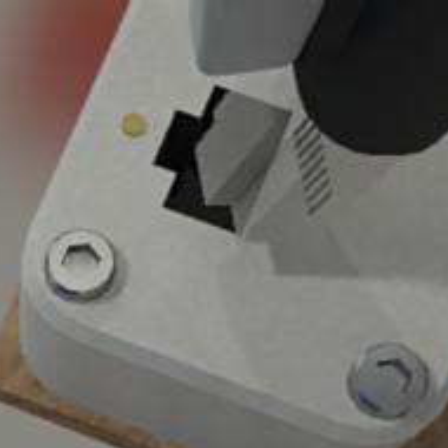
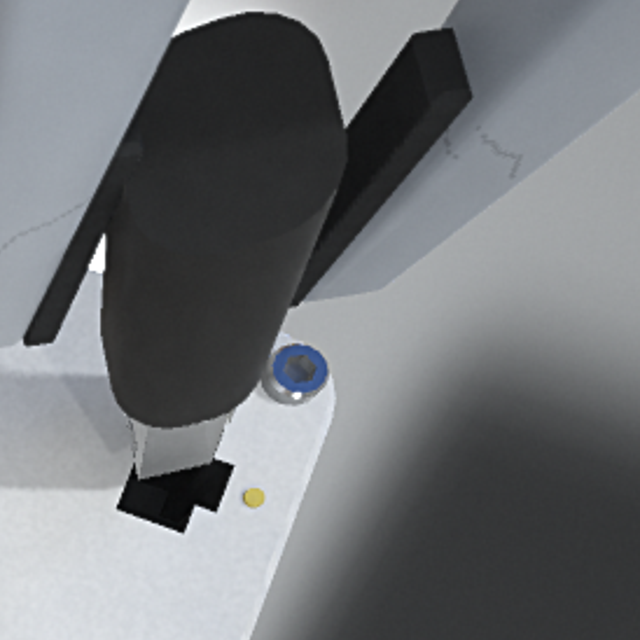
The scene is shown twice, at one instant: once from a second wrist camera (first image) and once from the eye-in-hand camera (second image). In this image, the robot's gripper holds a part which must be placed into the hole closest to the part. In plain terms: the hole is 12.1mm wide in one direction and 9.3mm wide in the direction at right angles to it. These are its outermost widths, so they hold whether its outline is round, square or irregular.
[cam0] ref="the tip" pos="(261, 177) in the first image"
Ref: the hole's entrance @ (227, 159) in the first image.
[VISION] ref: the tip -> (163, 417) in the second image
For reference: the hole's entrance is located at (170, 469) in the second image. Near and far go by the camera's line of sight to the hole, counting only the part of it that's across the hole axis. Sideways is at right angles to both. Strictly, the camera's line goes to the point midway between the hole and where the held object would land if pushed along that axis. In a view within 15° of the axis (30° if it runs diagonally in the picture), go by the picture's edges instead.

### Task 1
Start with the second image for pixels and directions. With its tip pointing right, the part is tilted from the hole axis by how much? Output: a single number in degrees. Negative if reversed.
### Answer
10
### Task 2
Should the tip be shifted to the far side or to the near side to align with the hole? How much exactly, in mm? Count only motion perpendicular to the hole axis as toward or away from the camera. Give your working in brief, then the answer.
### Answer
The second image: tip at (163, 417), hole at (170, 469)
The first image: tip at (261, 177), hole at (227, 159)
Let g be the gap along the axis, d the offset away from the second image's camera, and s the offset to the right in the second image
s ≈ -3.8 mm
In the second image it looks 3.4 mm out along the axis: 0.52 g + 0.85 d + 0.03 s = 3.4
In the first image it looks -0.6 mm out along the axis: 0.49 g - 0.83 d + 0.28 s = -0.6
Solving: g = 3.9 mm, d = 1.7 mm
Answer: Near side, 1.7 mm
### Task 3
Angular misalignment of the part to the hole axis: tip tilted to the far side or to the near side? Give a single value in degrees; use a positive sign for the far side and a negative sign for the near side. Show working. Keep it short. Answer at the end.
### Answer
Tip at (163, 417)
30 mm back along its center line: (201, 242)
If it were straight, that would be at (326, 201)
The difference has a component of 87.2 px to the near side
At about 13.39 px/mm, that's 87.2 / 13.39 = 6.5 mm
Its rear end leans asin(6.5 / 30) = 13° that way, so its tip points to the far side
Answer: 13
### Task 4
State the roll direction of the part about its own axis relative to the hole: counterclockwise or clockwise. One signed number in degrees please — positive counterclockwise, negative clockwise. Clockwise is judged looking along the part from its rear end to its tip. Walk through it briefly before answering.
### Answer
Across its tip, its midline runs from (115, 429) to (211, 405)
Matched to the hole, that would run from (118, 407) to (209, 427)
So it's rolled about 30° counterclockwise
Answer: 30
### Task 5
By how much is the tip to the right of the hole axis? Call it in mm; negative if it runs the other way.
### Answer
-3.8
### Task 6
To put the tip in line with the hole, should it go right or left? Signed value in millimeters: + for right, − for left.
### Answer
3.8
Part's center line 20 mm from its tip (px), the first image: (405, 16)
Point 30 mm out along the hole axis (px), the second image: (329, 285)
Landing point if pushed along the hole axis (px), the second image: (148, 436)
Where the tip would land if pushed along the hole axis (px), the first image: (252, 199)
